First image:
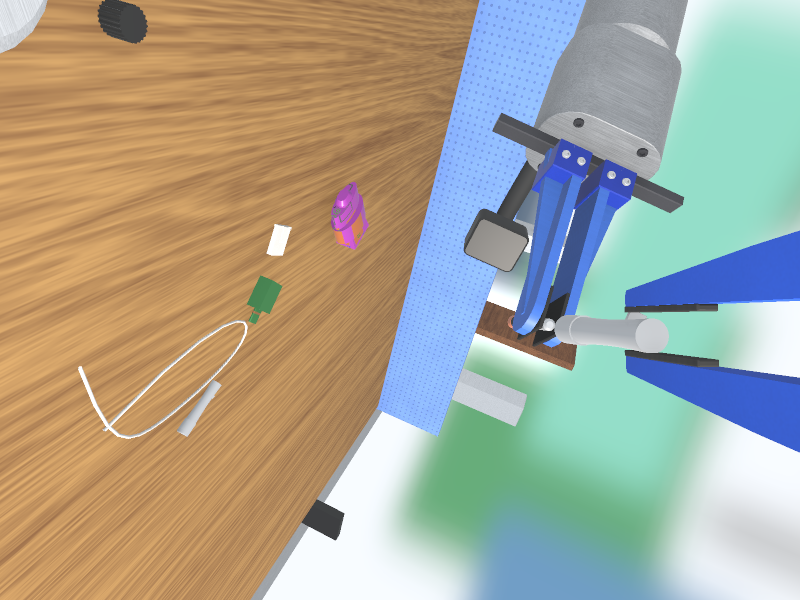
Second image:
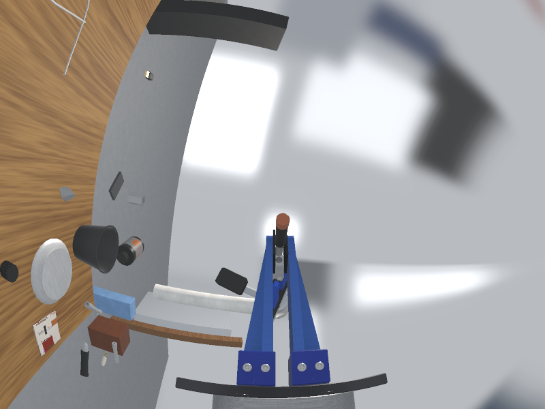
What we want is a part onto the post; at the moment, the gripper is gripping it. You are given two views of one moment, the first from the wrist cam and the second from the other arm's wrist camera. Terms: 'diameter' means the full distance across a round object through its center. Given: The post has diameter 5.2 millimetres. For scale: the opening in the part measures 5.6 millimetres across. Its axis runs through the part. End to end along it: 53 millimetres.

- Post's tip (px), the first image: (549, 324)
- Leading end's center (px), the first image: (567, 329)
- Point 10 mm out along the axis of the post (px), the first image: (558, 325)
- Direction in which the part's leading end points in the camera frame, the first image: [-0.10, 0.02, 0.99]
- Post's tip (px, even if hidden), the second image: (278, 253)
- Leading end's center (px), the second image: (278, 259)
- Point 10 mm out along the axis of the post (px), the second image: (278, 257)
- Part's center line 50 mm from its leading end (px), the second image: (279, 275)
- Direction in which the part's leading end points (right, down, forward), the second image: [-0.03, -0.55, -0.84]
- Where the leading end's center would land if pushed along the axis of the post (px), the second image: (280, 252)
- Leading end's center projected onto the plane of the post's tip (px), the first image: (551, 327)
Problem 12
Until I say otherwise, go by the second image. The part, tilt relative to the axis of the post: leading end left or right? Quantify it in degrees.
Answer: Left, 3 deg
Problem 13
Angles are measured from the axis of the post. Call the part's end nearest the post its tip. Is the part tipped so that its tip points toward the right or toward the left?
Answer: Its tip points toward the left.
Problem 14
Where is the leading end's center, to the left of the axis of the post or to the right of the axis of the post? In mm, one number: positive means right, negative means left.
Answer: 0.8
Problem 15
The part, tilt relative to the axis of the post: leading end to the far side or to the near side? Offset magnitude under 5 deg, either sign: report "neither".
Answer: neither
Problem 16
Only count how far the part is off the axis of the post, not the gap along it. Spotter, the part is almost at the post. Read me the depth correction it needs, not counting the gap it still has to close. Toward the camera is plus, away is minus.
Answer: +1.0 mm
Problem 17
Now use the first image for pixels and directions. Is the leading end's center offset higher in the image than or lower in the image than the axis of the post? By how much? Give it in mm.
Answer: Lower, 1.1 mm
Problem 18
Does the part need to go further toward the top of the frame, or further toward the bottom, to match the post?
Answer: Further toward the top
